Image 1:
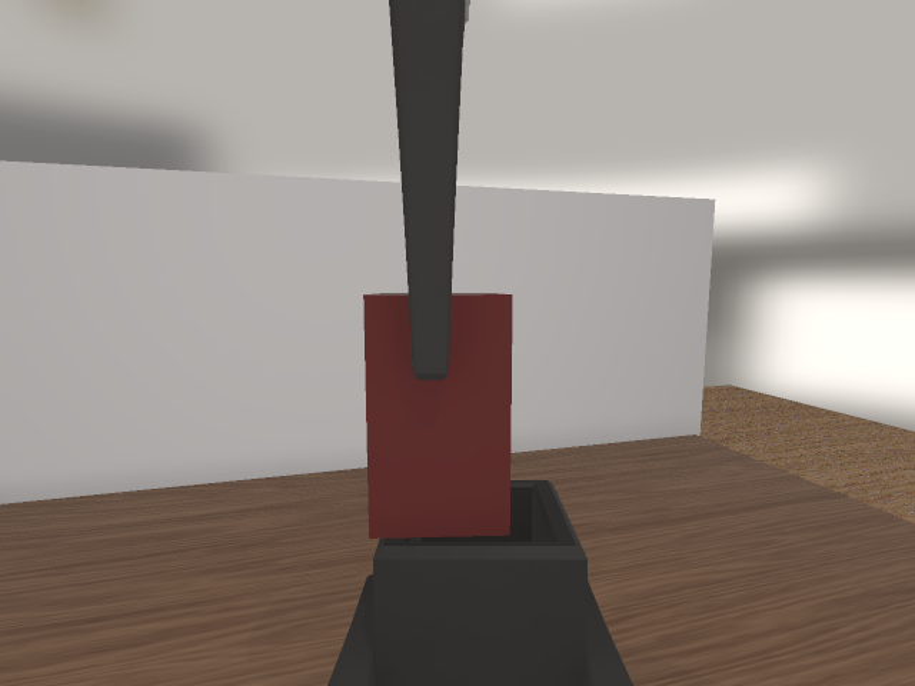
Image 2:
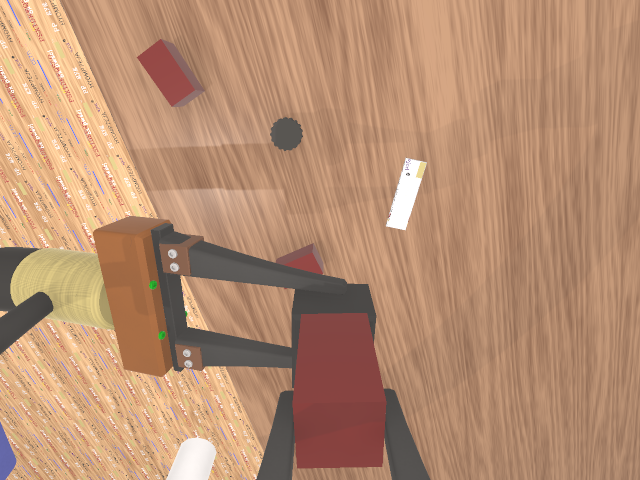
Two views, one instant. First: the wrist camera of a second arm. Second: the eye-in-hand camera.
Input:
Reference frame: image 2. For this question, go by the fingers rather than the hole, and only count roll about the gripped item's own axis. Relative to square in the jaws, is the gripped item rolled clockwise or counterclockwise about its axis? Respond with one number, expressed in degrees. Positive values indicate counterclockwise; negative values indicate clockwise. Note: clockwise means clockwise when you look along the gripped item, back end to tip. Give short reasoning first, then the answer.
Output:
Across its tip, its midline runs from [302, 341] to [366, 340]
Square in the fingers, that would run from [302, 341] to [366, 340]
So it's rolled about 0°
=> 0

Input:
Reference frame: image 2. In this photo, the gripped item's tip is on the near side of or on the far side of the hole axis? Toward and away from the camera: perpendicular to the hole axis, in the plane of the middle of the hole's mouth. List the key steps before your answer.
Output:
Image 2: tip at [334, 340], hole at [332, 356]
Image 1: tip at [439, 506], hole at [478, 508]
Let g be the gap along the axis, d the offset away from image 2's camera, and s the offset to the right in image 2
s ≈ 1.3 mm
In image 2 it looks -7.2 mm out along the axis: 0.64 g + 0.77 d = -7.2
In image 1 it looks 0.2 mm out along the axis: 0.91 g + 0.05 d + 0.41 s = 0.2
Solving: g = 0.2 mm, d = -9.5 mm
=> Near side

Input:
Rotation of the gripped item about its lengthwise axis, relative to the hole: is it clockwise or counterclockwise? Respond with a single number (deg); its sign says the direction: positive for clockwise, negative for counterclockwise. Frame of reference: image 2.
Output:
-3
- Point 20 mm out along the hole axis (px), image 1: [478, 428]
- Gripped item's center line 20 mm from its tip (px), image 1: [439, 427]
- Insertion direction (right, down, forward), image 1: [0.00, 0.99, 0.12]
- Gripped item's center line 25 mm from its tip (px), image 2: [336, 378]
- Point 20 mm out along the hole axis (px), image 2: [333, 387]
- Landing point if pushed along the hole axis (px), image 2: [334, 340]
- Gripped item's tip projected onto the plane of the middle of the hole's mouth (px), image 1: [439, 507]
